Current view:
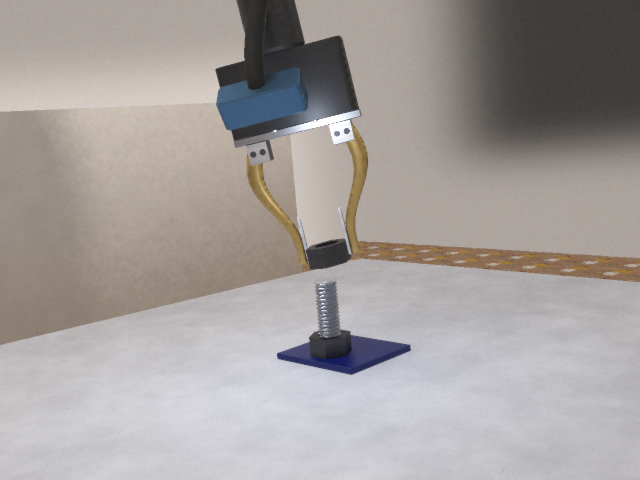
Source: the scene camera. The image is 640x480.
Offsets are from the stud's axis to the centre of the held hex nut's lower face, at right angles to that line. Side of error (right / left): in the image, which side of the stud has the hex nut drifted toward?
Right
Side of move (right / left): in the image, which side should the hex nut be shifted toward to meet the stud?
Left
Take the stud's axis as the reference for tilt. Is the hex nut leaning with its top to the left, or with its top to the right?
Top to the left
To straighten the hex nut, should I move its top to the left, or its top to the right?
Top to the right
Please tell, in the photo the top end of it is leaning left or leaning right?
left
